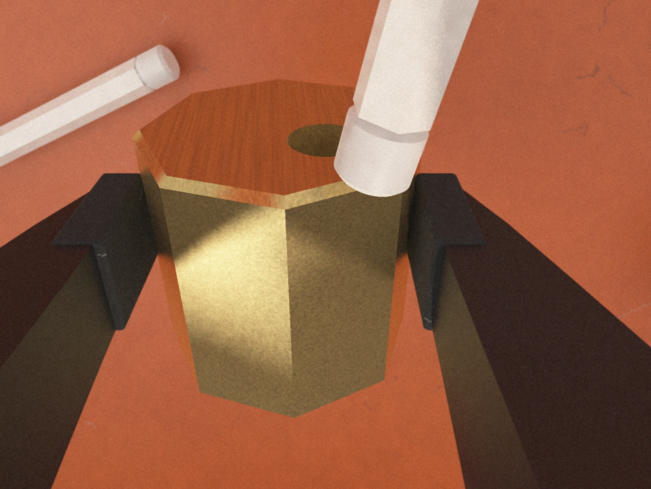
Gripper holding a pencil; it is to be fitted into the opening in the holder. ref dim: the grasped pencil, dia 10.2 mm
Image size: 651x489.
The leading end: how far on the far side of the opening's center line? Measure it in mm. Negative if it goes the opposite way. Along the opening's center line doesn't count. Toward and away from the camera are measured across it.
-13.9

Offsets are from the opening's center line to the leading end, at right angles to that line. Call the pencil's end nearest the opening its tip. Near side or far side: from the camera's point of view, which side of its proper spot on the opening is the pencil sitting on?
Near side

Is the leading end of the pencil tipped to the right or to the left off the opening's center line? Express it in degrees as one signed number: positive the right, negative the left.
-13

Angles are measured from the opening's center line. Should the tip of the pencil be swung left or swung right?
It should be swung right.

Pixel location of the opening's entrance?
[325, 139]

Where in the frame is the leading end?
[370, 178]

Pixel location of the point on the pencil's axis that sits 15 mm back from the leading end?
[406, 66]

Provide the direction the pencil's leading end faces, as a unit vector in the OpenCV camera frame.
[-0.22, 0.78, 0.59]

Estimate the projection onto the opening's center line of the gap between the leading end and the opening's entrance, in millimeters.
1.0 mm

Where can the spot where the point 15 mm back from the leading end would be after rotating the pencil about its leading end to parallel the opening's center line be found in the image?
[376, 61]

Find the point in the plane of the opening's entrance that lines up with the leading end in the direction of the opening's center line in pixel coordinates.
[369, 185]

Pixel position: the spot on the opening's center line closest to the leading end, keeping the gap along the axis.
[326, 133]
